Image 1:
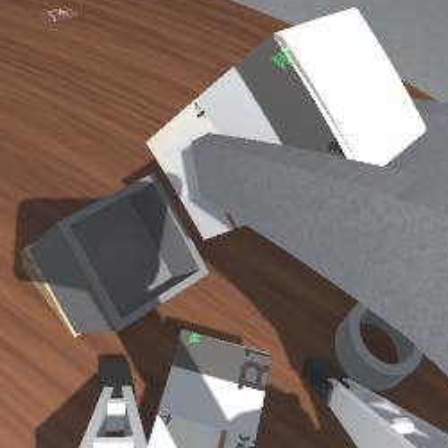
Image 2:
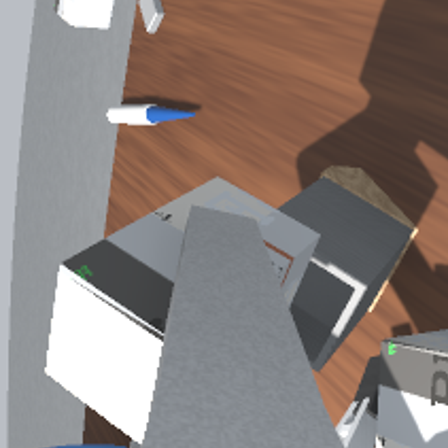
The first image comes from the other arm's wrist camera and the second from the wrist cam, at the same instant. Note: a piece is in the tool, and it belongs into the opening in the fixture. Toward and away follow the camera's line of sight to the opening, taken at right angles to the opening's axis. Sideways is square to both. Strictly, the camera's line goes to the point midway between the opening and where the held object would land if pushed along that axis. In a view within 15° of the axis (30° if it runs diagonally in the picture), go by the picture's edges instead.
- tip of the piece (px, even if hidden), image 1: [212, 169]
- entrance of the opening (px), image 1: [138, 248]
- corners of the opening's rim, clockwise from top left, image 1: [69, 225], [152, 182], [200, 269], [121, 319]
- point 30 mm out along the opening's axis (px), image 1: [186, 227]
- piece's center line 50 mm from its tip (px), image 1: [338, 97]
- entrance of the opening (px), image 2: [290, 299]
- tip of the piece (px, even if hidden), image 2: [252, 251]
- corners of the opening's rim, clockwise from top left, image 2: [265, 231], [355, 288], [314, 363], [233, 308]
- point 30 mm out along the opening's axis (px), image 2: [239, 348]
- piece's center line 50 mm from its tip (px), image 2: [127, 346]
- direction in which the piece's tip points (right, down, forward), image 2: [0.54, -0.41, 0.73]
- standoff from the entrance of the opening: 21.6 mm
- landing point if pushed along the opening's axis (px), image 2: [289, 223]
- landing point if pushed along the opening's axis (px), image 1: [177, 190]
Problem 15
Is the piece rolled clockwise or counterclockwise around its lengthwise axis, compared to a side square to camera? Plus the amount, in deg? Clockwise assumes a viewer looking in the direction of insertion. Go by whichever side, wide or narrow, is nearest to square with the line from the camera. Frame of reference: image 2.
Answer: counterclockwise, 27°
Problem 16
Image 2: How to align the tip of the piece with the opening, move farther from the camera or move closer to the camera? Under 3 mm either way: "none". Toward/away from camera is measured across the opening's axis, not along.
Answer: farther
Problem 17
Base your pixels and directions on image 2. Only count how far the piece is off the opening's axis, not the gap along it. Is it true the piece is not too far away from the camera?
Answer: Yes
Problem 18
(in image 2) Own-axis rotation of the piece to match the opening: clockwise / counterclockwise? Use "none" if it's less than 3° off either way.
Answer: none
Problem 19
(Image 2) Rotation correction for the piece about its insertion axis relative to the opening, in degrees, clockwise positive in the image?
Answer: +2
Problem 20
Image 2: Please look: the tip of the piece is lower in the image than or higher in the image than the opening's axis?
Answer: higher
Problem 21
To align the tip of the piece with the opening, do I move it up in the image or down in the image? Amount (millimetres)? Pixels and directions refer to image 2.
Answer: down, 16.6 mm
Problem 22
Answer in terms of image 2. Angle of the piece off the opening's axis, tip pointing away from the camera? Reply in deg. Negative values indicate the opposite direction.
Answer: 0
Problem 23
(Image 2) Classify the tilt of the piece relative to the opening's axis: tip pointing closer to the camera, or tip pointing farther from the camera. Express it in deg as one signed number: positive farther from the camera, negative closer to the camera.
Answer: 0
